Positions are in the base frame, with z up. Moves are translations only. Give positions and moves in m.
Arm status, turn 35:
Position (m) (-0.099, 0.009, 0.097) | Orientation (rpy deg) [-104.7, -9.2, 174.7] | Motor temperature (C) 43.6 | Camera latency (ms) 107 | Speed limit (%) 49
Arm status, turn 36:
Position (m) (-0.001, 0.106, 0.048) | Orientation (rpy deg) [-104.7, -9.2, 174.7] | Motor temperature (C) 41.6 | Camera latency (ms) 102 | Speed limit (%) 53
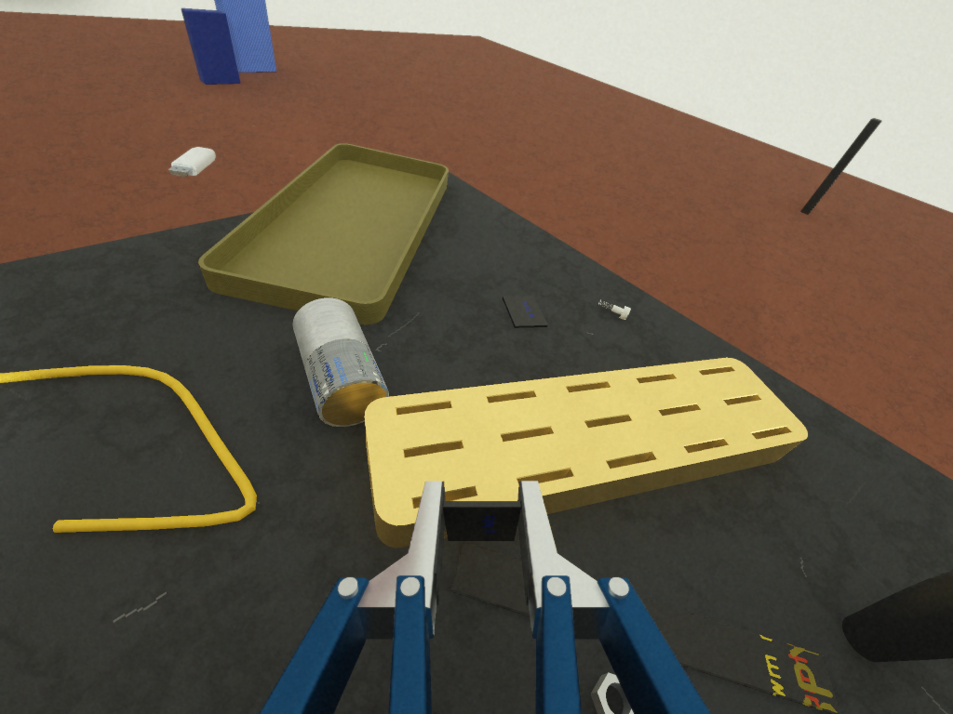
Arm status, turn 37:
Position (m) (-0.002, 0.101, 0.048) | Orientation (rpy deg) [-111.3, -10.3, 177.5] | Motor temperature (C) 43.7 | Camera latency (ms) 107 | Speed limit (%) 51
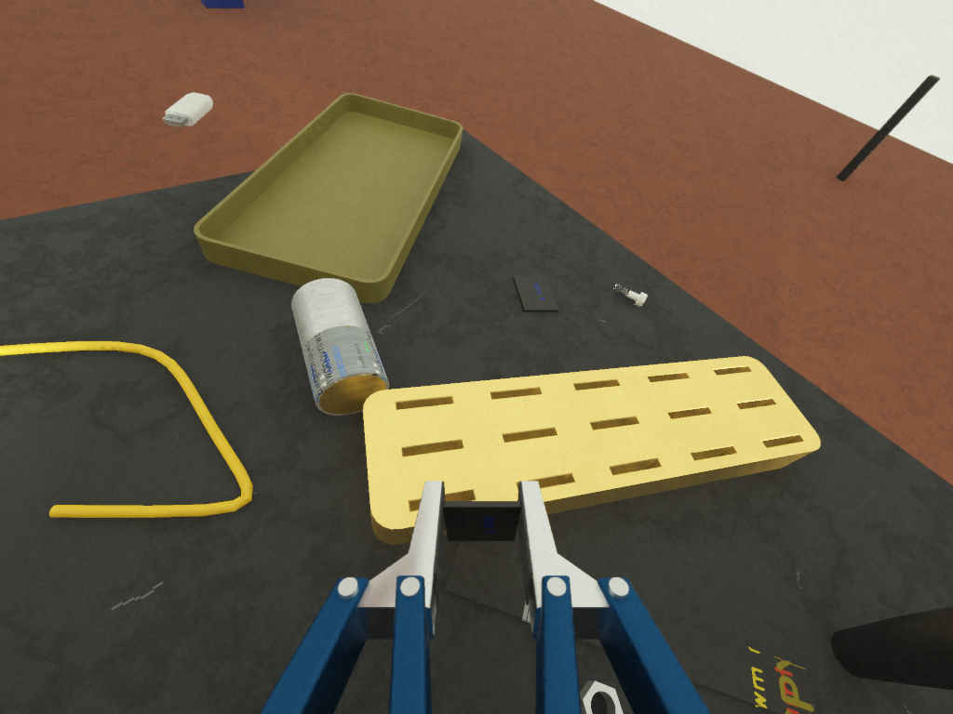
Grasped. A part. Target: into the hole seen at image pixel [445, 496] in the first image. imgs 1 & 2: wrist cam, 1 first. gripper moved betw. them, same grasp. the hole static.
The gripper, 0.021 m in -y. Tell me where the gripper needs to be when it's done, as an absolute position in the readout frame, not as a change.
(-0.002, 0.080, 0.048)
